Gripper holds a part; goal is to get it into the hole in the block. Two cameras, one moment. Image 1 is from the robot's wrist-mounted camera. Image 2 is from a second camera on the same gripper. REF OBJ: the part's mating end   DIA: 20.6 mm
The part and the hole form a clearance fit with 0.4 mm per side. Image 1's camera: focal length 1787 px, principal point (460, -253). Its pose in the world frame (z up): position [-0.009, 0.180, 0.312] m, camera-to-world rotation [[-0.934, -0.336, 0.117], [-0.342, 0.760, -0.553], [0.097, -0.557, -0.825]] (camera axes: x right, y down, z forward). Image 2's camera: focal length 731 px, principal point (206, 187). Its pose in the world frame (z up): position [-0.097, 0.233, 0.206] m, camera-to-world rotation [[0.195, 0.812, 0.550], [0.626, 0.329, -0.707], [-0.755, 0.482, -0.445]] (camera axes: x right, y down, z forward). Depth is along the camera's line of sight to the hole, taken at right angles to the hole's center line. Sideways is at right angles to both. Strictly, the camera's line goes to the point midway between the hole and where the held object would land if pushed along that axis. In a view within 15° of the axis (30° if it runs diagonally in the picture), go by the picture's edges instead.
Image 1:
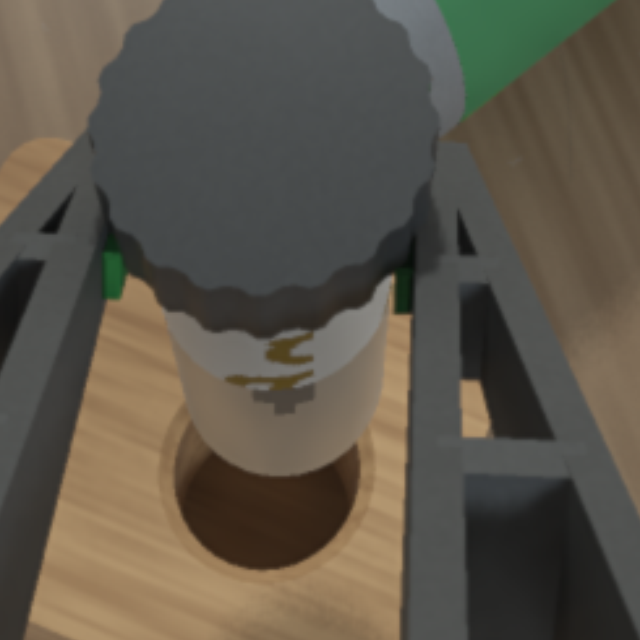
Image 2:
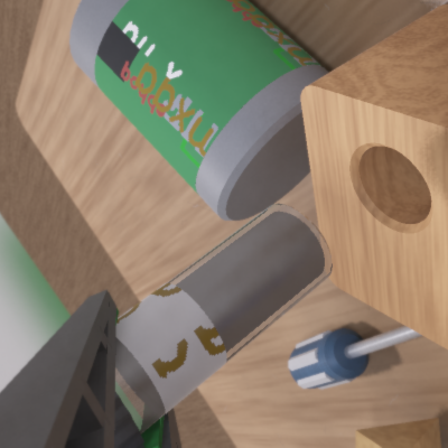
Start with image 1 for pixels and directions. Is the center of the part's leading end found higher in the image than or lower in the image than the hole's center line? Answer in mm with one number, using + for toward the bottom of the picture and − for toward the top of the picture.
-3.6

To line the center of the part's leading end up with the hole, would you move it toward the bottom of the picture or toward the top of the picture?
down

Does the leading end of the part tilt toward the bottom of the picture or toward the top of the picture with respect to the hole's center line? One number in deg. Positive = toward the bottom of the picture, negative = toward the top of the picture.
0.9

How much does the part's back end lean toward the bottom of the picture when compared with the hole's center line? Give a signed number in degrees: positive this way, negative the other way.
-0.9

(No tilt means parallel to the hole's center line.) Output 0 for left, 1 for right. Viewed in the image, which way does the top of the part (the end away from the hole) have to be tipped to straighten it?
1

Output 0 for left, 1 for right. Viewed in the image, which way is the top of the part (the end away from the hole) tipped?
0

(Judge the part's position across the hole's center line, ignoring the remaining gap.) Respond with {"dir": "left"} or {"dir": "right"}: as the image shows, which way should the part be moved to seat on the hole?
{"dir": "left"}

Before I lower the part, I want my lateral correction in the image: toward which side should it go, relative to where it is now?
The left.

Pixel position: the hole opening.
(267, 466)

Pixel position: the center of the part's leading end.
(284, 374)

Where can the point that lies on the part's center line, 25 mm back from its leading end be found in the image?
(278, 297)

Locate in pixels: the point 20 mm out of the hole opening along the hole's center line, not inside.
(269, 424)

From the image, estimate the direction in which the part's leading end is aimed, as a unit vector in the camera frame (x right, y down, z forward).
[-0.06, 0.57, 0.82]

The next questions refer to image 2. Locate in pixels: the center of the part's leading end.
(301, 239)

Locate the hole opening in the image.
(389, 189)

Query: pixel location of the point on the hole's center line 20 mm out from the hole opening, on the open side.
(332, 231)

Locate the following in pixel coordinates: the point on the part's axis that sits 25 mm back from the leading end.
(219, 304)

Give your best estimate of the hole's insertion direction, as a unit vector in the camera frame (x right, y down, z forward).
[0.75, -0.48, 0.44]

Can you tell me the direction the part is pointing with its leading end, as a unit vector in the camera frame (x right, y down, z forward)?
[0.75, -0.51, 0.42]

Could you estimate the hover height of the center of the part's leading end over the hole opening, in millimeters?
26.3 mm

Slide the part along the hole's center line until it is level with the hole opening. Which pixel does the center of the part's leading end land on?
(376, 184)

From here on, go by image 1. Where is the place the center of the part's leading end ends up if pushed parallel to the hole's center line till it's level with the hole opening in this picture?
(280, 434)

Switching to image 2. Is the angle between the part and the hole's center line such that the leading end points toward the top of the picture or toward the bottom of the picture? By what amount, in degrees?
up, 1.6°

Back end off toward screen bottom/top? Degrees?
Toward screen bottom, 1.6°

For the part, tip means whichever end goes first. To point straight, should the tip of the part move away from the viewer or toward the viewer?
away
